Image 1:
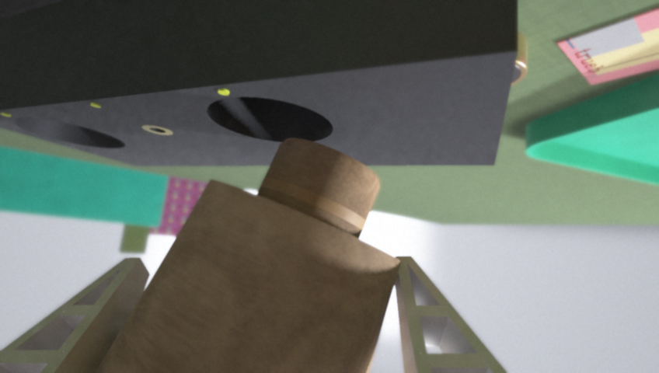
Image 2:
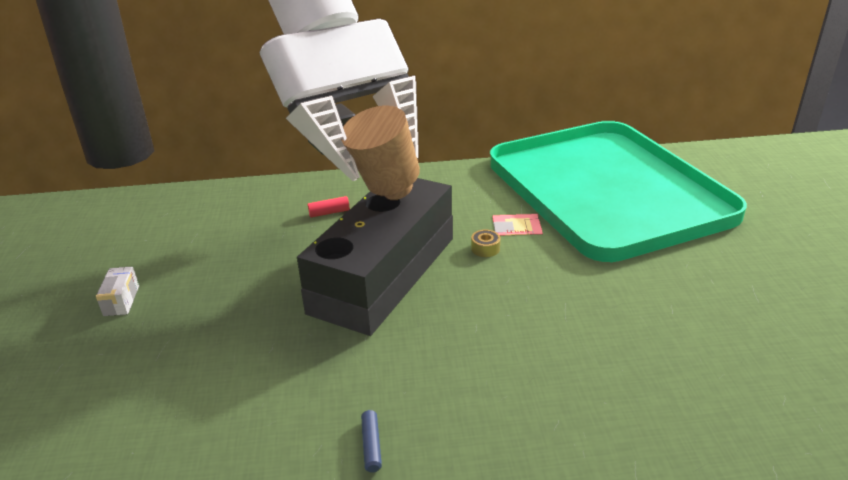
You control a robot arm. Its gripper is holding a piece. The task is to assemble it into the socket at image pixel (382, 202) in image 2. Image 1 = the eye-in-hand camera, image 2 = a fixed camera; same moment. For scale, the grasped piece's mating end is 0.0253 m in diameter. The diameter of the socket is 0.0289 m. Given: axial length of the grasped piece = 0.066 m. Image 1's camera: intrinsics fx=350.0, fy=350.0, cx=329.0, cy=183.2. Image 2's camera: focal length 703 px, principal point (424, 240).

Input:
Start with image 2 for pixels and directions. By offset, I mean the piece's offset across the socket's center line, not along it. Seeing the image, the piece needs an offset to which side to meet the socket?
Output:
The left
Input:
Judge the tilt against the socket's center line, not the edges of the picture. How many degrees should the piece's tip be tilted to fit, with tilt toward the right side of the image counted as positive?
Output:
-14.5°
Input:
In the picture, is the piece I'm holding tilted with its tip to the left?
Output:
No
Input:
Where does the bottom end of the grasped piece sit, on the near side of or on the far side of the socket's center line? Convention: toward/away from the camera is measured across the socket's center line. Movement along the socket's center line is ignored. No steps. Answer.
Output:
far side
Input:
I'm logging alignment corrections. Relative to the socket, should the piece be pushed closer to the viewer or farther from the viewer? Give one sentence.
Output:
It should be pushed closer to the viewer.
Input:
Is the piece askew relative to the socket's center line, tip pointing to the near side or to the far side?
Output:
far side
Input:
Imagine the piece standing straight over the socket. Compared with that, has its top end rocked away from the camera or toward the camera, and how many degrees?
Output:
Toward the camera, 9.9 degrees.
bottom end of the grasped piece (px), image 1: (331, 163)
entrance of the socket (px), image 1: (271, 123)
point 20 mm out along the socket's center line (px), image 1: (260, 208)
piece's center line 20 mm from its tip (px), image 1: (296, 242)
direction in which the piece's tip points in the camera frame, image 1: [0.39, -0.90, 0.18]
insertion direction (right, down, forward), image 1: [0.09, -0.98, 0.18]
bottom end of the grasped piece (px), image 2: (398, 189)
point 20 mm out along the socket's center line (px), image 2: (381, 181)
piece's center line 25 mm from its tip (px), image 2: (389, 166)
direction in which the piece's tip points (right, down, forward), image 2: [0.27, 0.68, 0.68]
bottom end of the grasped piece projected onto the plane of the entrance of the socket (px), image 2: (398, 197)
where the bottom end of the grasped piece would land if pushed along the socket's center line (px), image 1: (334, 132)
